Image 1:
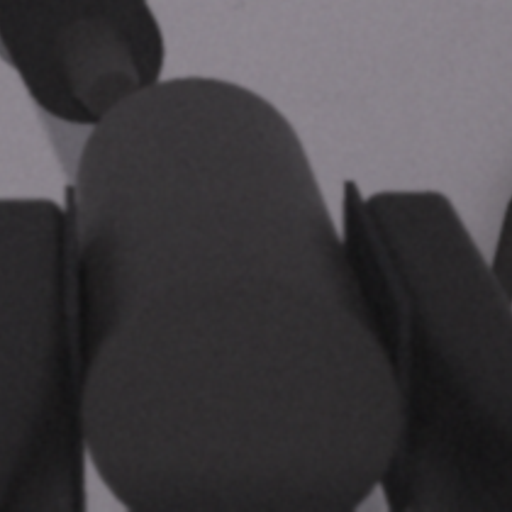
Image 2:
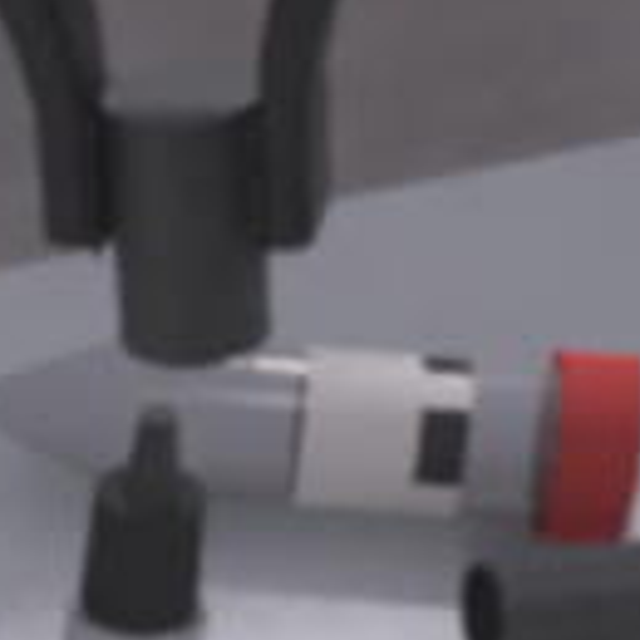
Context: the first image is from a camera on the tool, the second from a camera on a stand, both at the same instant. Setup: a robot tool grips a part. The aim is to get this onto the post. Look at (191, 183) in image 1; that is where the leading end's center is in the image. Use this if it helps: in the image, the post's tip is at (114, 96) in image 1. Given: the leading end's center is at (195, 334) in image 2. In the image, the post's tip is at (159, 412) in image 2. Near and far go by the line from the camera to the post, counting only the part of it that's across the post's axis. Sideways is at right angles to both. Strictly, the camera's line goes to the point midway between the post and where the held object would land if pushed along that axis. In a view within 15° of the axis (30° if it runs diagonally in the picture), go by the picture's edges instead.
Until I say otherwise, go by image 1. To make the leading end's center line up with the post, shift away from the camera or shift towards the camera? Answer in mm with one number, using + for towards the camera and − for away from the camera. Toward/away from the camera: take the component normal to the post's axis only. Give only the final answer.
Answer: 4.1

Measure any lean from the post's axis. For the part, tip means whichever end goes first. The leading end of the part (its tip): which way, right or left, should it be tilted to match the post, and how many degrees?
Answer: Left, 8.4°

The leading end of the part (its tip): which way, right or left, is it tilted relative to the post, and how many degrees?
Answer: Right, 8.4°

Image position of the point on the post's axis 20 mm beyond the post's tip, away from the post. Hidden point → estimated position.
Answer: (165, 192)

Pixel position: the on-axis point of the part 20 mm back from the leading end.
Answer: (218, 316)

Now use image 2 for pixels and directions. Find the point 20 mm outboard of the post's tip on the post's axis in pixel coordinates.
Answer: (176, 266)

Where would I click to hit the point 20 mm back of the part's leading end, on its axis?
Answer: (186, 180)

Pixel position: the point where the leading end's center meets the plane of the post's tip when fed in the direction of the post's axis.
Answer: (184, 428)

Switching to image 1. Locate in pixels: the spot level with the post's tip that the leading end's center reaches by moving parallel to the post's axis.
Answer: (156, 123)

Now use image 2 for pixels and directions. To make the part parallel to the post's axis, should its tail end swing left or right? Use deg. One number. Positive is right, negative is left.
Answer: 8.9

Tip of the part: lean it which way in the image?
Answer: Left
